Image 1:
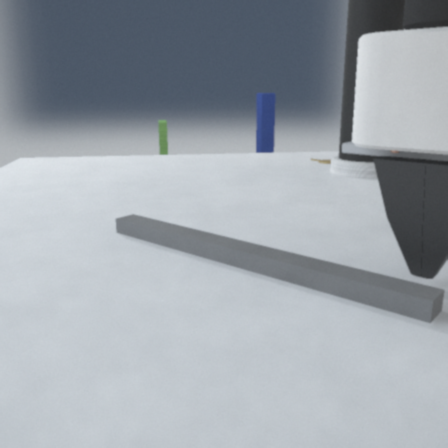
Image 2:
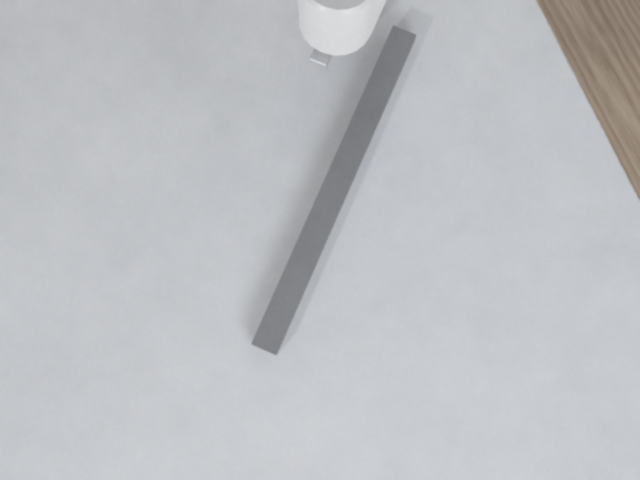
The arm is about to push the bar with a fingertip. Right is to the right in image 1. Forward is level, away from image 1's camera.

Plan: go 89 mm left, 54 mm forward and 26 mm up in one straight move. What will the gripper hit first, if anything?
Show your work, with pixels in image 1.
Path of the gripper's tip: [423, 276] to [266, 212]
Height above the table: 6 mm to 32 mm
Nothing is in the way.
Answer: Nothing
